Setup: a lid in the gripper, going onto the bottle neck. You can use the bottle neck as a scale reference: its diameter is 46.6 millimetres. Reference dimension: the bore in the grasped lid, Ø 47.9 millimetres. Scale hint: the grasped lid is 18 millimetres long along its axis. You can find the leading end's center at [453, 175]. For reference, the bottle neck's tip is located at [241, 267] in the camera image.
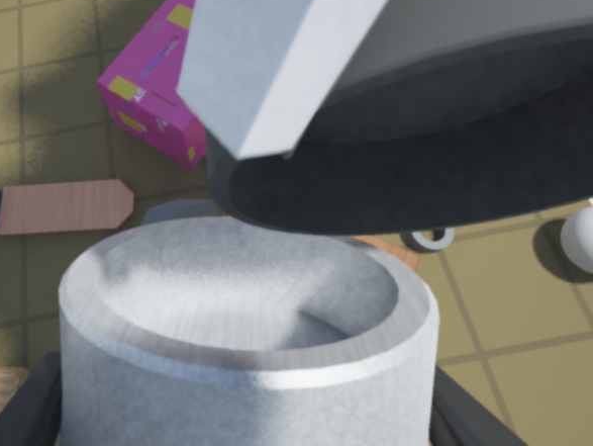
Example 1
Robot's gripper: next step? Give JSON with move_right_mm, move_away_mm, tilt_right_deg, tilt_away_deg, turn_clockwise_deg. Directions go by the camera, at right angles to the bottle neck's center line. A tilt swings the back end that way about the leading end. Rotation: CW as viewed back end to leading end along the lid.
{"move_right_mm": -23.1, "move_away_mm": 3.6, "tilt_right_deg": 12, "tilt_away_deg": -32, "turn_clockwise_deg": 0}
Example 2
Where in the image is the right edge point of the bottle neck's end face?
[427, 291]
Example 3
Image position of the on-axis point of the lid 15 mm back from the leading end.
[419, 56]
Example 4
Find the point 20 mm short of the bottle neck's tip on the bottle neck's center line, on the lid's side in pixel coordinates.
[245, 115]
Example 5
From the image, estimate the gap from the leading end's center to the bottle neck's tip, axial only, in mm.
14.9 mm
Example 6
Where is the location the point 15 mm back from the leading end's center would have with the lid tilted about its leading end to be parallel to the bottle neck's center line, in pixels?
[467, 29]
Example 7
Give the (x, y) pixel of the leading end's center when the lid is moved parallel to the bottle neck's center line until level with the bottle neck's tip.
[440, 306]
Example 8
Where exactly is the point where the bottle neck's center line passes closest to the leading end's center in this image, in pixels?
[244, 156]
